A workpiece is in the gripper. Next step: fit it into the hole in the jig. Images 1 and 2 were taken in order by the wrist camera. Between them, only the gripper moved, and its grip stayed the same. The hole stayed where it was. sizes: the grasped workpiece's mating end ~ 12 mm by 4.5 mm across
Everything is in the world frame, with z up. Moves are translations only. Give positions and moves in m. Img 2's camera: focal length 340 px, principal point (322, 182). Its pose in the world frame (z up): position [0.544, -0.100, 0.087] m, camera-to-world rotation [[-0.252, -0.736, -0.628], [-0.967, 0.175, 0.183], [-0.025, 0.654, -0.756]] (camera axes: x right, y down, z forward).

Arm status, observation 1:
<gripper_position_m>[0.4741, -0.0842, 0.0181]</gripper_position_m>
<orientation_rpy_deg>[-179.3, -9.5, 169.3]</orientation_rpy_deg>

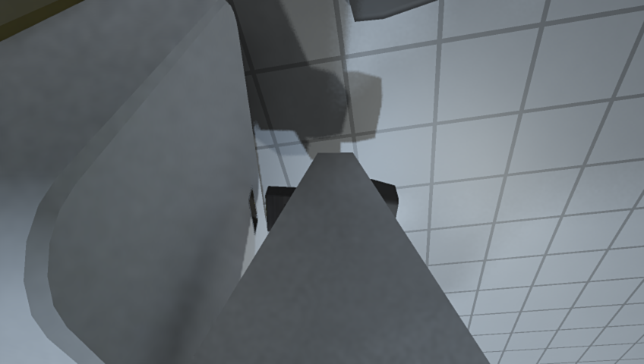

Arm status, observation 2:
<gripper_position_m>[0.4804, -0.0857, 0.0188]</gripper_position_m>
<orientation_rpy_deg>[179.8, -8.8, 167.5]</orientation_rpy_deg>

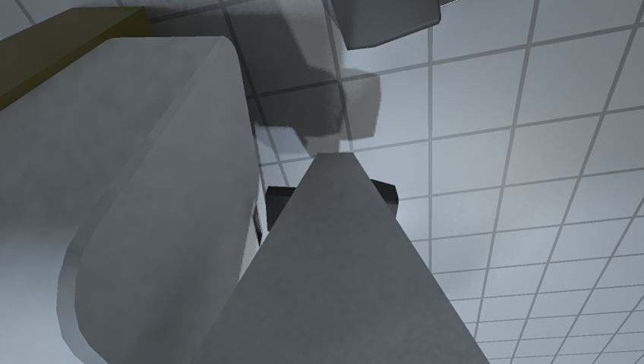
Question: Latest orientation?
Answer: [179.8, -8.8, 167.5]
